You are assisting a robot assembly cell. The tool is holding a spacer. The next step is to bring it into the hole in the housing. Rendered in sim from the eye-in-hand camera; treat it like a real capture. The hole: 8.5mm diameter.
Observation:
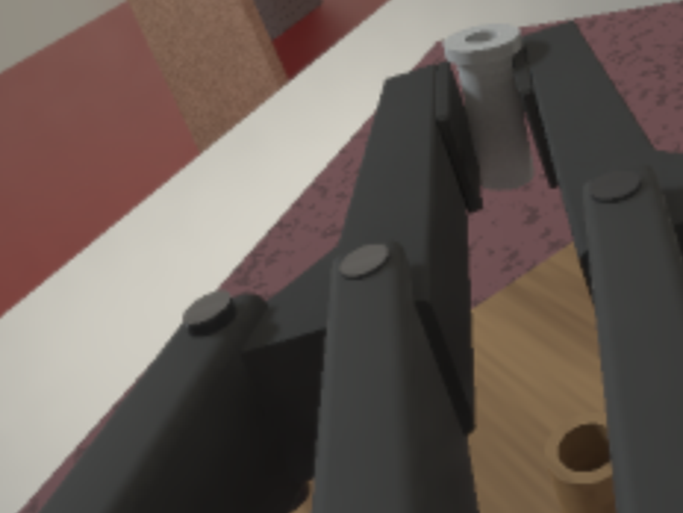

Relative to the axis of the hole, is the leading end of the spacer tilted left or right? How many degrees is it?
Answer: Left, 6 degrees
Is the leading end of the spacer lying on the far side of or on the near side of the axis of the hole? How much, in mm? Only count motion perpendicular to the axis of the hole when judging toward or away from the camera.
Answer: Far side, 13.7 mm
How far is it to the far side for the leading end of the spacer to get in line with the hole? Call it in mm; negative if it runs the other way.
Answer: -13.7
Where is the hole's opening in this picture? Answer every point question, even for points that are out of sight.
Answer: [587, 447]
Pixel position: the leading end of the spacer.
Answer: [507, 176]
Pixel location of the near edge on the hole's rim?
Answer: [594, 470]
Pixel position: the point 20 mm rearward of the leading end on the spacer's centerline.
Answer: [483, 48]
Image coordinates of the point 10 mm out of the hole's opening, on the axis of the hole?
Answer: [568, 386]
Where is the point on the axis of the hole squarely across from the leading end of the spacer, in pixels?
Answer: [518, 224]
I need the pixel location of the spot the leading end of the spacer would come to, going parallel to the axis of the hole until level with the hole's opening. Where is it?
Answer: [569, 380]
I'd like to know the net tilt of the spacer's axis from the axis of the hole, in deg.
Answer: 6 degrees
